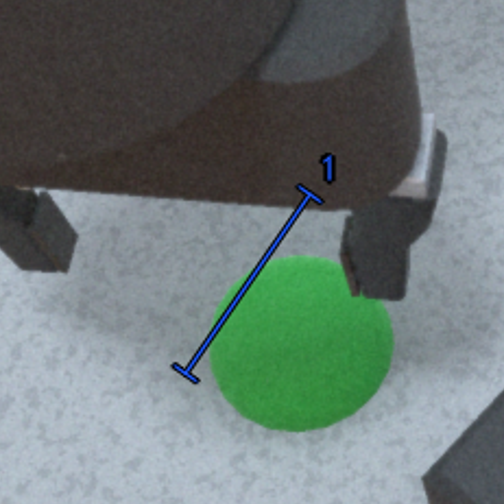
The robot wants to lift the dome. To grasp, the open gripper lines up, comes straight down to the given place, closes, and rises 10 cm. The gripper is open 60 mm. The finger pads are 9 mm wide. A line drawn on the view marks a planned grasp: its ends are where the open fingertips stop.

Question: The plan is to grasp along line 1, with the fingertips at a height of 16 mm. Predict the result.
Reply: It slips out as the fingers close.
